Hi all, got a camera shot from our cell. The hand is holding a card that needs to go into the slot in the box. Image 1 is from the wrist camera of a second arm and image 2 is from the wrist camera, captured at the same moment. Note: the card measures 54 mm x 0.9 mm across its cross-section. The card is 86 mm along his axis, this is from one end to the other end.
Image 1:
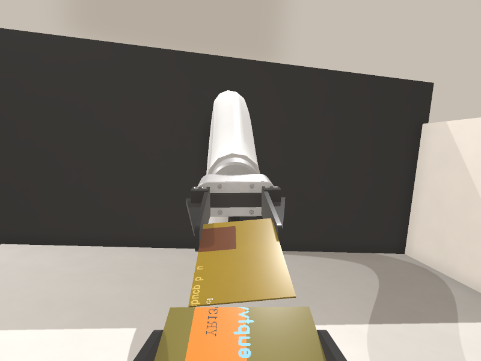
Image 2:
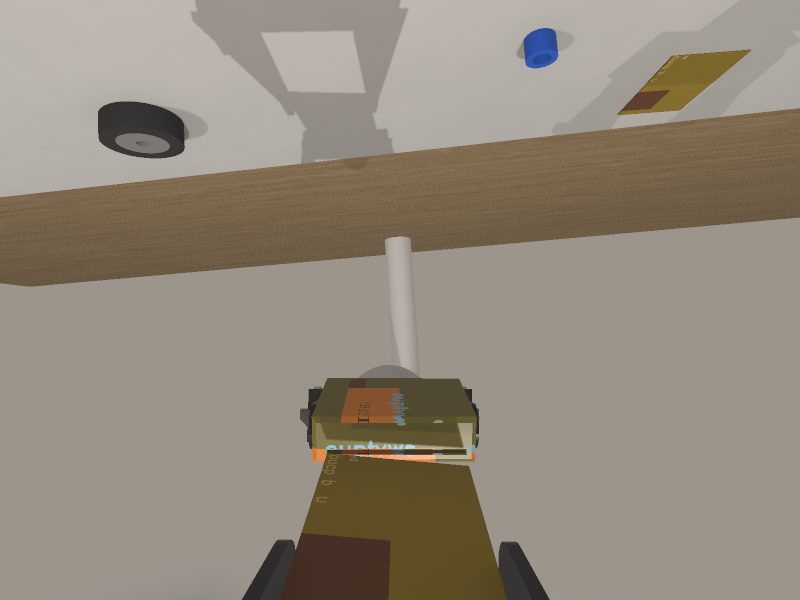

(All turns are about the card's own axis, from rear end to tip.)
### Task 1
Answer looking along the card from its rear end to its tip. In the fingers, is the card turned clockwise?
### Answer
Yes

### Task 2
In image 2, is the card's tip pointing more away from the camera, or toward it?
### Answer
Away

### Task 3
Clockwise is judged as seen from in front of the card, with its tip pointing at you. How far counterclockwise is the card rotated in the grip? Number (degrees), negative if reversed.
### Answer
+5
